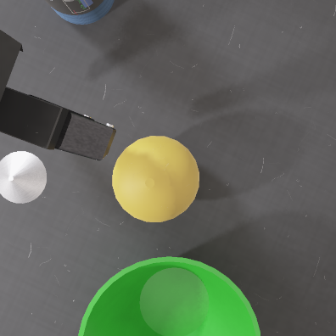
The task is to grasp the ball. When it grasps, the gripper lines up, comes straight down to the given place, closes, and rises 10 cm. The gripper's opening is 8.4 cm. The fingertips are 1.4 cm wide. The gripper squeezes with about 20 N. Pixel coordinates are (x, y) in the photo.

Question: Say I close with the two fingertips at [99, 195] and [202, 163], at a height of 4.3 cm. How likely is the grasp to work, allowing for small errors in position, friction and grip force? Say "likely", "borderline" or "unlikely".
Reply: likely
